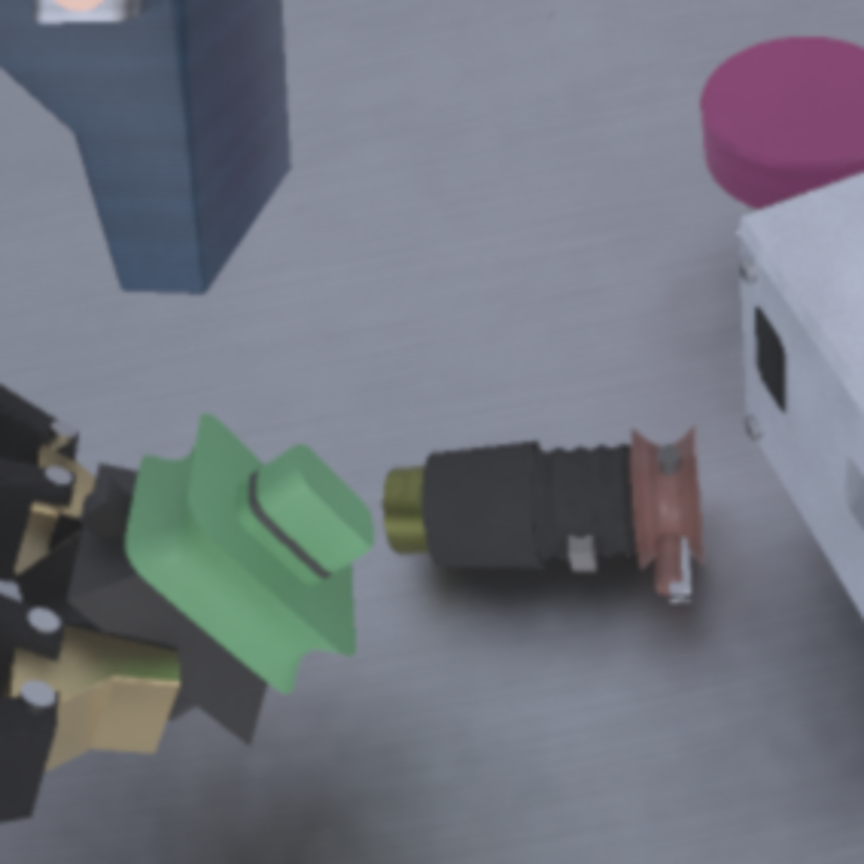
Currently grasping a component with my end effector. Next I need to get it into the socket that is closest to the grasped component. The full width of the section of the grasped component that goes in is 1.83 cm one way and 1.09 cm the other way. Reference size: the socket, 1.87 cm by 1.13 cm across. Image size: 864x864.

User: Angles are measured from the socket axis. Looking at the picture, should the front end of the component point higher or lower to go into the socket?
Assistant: lower
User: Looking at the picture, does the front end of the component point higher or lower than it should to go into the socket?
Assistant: higher
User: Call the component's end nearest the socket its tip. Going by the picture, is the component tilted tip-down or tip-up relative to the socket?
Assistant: tip-up
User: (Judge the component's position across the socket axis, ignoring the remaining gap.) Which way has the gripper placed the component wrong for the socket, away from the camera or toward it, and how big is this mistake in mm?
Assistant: Toward the camera, 7.0 mm.
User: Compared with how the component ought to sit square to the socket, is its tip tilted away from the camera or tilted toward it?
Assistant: Toward it
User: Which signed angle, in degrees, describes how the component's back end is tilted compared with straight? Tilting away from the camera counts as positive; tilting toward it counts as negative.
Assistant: +18°
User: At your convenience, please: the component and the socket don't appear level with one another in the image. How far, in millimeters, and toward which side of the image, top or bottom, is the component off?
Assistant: Toward the top, 4.2 mm
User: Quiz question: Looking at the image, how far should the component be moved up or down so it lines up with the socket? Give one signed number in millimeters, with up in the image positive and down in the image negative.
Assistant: -4.2 mm
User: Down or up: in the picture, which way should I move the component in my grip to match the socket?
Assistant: down
